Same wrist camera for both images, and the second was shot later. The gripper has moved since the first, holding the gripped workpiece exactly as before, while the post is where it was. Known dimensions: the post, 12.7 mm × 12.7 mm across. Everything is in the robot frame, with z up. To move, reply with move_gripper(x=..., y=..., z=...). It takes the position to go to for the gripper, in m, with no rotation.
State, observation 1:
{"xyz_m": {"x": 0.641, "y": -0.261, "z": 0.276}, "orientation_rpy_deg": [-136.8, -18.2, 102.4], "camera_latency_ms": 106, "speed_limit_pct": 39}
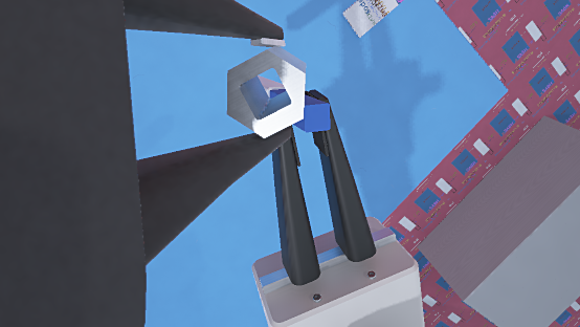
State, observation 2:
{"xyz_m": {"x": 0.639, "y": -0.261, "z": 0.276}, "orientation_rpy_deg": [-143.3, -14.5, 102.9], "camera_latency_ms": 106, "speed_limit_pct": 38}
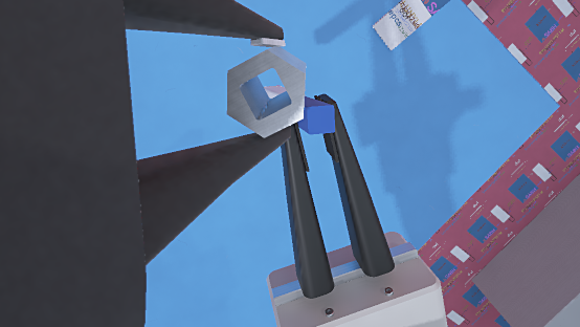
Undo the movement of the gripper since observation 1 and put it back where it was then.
move_gripper(x=0.641, y=-0.261, z=0.276)
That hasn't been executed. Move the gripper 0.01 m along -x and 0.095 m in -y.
move_gripper(x=0.629, y=-0.356, z=0.276)
